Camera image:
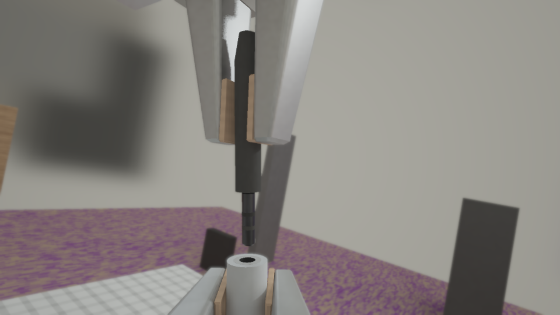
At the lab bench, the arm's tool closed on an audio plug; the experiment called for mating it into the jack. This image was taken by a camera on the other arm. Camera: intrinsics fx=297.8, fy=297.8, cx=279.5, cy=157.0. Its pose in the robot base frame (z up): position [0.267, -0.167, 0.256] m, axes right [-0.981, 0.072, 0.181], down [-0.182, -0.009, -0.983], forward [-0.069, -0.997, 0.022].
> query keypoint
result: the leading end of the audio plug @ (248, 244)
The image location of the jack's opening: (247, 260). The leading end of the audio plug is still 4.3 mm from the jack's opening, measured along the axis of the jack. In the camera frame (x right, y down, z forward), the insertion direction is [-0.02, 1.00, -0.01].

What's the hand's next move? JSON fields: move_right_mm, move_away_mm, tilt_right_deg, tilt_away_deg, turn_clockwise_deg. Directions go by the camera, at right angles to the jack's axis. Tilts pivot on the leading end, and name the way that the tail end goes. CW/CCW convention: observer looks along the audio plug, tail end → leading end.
{"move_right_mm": -0.3, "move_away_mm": 1.1, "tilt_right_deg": 1, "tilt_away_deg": 2, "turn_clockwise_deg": 0}
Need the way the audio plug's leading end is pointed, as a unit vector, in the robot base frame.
[-0.19, -0.03, -0.98]
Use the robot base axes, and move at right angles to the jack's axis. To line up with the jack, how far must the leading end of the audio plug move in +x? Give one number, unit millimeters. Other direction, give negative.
0.3
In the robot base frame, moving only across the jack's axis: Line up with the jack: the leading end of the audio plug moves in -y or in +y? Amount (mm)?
1.1 mm -y
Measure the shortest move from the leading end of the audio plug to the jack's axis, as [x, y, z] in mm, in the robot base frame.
[0.3, -1.1, 0.0]
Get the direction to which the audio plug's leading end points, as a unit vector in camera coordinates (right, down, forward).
[0.00, 1.00, 0.02]
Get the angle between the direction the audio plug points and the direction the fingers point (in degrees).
4
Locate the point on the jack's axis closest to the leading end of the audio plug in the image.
(247, 243)
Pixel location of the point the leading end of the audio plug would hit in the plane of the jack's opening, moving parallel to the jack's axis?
(248, 261)
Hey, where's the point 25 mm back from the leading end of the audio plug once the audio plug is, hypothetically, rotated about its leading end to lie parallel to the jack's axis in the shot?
(250, 148)
